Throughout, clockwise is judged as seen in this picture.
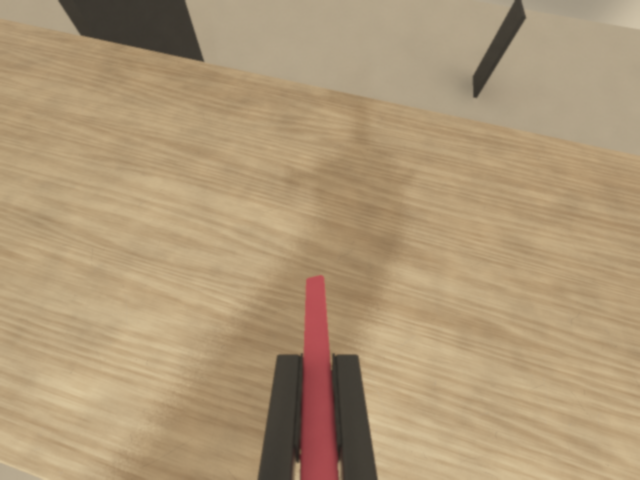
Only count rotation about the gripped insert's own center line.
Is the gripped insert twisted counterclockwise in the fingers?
yes

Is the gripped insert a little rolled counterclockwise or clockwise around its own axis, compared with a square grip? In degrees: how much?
counterclockwise, 15°
